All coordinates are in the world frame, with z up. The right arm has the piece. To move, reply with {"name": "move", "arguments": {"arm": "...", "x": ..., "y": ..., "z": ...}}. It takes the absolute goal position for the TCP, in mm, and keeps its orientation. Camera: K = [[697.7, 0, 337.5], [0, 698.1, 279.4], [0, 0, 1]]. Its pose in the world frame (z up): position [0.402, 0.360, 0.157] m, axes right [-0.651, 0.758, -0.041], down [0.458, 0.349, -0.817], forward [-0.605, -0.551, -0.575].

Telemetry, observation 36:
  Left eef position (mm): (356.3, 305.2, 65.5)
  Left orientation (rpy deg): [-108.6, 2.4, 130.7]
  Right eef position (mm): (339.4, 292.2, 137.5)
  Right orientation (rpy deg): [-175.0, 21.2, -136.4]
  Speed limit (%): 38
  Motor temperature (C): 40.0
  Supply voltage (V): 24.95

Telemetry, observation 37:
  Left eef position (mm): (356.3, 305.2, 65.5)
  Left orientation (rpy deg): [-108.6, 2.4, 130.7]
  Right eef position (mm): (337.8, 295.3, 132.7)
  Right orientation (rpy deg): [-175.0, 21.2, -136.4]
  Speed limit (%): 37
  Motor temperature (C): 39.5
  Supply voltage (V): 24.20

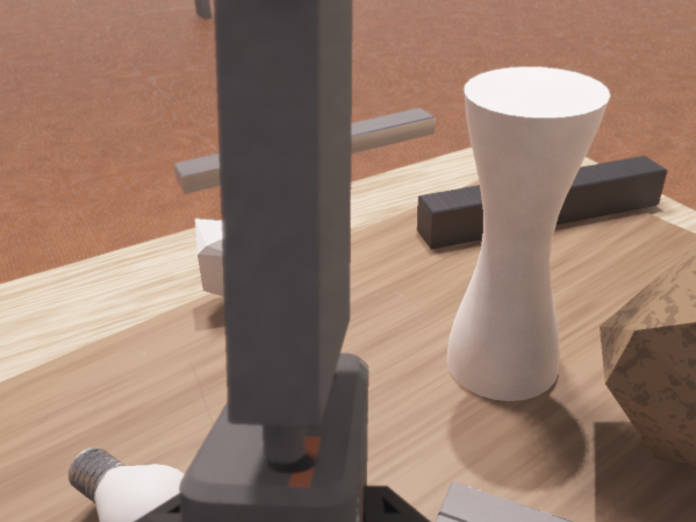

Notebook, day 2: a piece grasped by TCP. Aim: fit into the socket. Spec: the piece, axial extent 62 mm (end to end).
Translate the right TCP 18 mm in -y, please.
{"name": "move", "arguments": {"arm": "right", "x": 337.8, "y": 277.3, "z": 132.7}}
